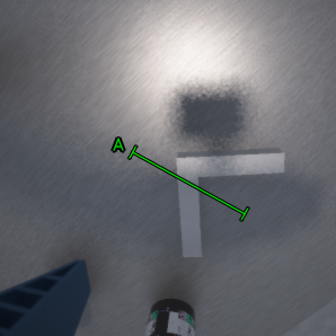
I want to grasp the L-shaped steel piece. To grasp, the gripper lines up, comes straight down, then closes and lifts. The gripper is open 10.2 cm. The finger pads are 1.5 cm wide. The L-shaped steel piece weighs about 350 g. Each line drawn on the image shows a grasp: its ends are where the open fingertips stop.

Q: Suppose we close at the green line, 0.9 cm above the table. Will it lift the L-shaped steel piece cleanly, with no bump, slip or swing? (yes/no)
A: yes
